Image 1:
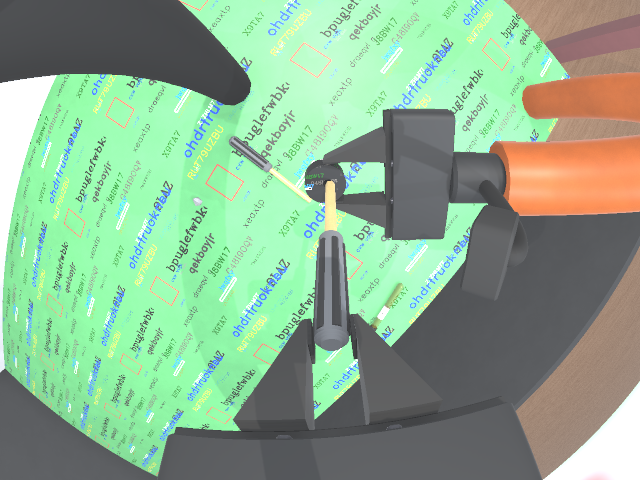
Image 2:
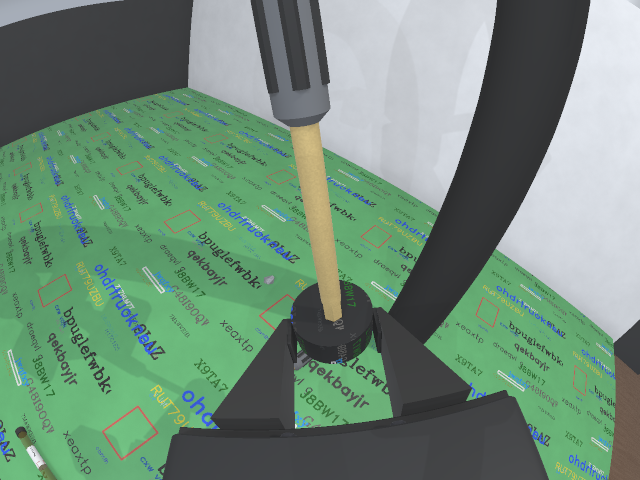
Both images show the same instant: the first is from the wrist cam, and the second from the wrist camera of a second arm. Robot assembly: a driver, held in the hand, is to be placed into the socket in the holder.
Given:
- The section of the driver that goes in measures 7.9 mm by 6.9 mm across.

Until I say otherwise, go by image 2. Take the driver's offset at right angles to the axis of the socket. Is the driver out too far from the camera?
No
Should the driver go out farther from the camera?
Yes
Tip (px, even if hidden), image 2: [333, 315]
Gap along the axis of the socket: 2 mm
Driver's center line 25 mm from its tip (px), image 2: [326, 271]
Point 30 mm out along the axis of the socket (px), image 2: [326, 264]
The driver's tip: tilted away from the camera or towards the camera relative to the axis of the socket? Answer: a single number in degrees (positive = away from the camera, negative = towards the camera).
-3.8
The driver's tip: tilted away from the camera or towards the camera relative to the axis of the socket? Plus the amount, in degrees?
3.8 degrees towards
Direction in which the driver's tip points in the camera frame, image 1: [0.04, -0.59, 0.81]
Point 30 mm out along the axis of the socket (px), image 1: [330, 199]
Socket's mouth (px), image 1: [327, 183]
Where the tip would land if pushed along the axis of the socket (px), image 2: [333, 317]
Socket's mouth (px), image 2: [333, 314]
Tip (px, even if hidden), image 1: [330, 184]
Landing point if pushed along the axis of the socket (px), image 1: [329, 183]
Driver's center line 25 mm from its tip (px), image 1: [330, 197]
